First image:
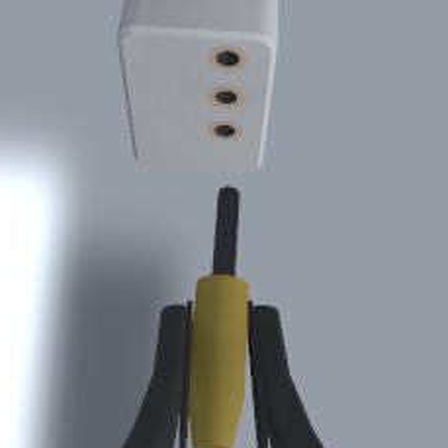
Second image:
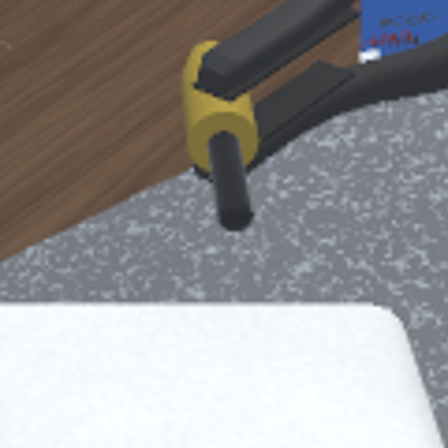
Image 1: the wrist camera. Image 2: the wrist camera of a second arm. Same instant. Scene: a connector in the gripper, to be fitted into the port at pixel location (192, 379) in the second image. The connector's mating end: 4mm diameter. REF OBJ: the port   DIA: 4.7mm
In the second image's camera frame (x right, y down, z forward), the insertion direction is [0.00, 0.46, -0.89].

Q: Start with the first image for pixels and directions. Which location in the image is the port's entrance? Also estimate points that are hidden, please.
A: [226, 97]
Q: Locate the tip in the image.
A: [229, 190]
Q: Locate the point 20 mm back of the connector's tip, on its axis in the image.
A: [222, 297]
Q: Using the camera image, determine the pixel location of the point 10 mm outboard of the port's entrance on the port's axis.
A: [223, 136]
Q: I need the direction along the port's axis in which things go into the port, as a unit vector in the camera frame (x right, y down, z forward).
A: [0.08, -0.79, 0.61]
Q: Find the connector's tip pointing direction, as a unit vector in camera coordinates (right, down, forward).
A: [0.08, -0.79, 0.61]
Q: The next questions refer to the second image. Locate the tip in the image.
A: [235, 219]
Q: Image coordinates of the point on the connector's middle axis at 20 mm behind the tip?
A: [222, 135]
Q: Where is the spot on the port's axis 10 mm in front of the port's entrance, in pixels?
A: [187, 317]
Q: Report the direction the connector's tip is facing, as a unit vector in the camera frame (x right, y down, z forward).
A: [0.00, 0.46, -0.89]
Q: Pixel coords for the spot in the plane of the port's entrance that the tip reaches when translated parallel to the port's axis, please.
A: [259, 362]
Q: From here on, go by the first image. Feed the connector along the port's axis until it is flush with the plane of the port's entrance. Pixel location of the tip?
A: [236, 79]
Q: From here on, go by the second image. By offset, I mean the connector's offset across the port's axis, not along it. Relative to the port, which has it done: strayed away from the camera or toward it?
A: toward
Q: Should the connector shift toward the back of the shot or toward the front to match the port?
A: Toward the back
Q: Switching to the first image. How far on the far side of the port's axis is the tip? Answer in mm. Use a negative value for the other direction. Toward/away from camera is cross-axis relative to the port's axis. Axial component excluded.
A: -6.3
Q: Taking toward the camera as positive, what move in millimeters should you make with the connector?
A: -6.3 mm
